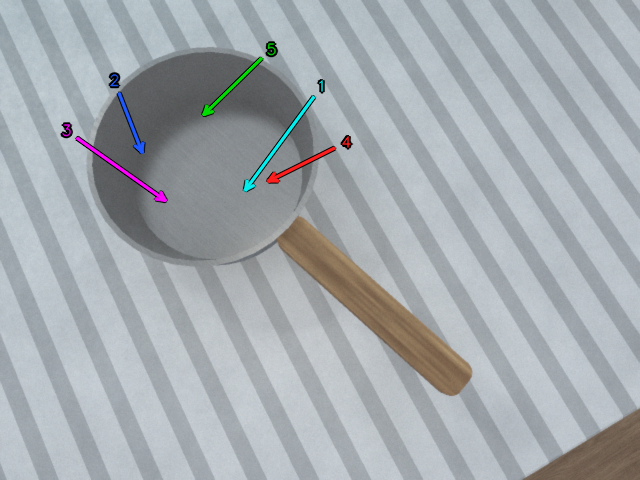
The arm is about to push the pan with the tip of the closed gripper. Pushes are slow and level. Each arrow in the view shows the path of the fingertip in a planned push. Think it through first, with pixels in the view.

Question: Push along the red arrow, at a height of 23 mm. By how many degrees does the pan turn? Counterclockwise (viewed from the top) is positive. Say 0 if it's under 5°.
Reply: Center of mass: (224, 179)
Path: (334, 148) to (268, 180)
Looking along the push, its line passes 17 mm left of the center of mass.
Pushing on the left turns it clockwise.
Answer: -8
